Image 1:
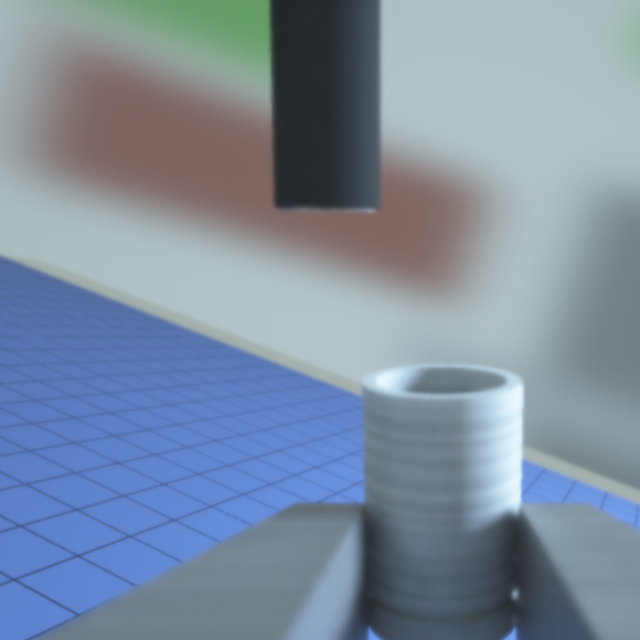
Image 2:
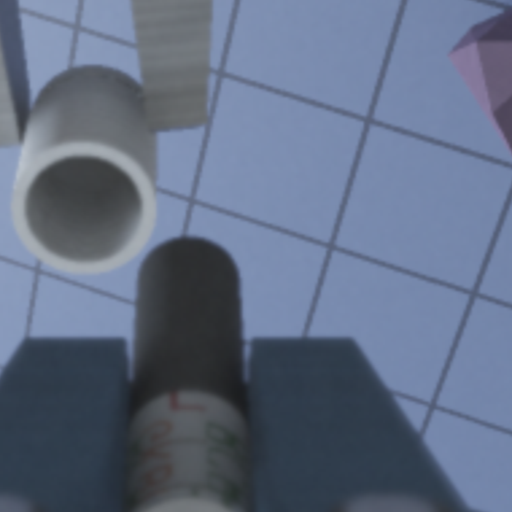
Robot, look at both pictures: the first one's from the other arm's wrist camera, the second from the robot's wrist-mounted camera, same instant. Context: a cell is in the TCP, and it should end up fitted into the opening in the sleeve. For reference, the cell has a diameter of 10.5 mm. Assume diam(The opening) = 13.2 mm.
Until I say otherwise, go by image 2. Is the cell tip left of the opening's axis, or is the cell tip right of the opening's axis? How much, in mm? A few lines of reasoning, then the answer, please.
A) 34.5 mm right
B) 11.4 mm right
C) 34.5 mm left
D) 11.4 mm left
Tip at [188, 280], opening at [83, 209]
Gap along the axis ≈ 16.9 mm
Pushed straight in, it lands at [187, 210]
Its miss has a component of 103.1 px right
Scale that way ≈ 9.03 px/mm
Offset = 103.1 / 9.03 = 11.4 mm
So: B
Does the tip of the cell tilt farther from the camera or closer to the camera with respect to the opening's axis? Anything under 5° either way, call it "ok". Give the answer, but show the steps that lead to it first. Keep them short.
Tip at [188, 280]
30 mm back along its center line: [188, 446]
If it were straight, that would be at [192, 446]
The difference has a component of 0.1 px farther from the camera
At about 10.02 px/mm, that's 0.1 / 10.02 = 0.0 mm
Its tail end leans asin(0.0 / 30) = 0° that way
So: ok
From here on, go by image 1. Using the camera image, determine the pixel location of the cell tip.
[328, 210]
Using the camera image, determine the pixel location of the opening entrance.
[442, 379]
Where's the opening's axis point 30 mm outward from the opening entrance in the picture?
[442, 71]
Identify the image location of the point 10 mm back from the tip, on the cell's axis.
[326, 107]
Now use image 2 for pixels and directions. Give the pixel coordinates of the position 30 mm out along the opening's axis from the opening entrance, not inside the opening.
[67, 345]
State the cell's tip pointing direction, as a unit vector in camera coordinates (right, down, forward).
[0.00, -0.46, 0.89]
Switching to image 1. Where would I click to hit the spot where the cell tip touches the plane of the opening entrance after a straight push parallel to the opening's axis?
[331, 377]
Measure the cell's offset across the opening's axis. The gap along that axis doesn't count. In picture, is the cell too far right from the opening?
No
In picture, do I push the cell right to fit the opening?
Yes
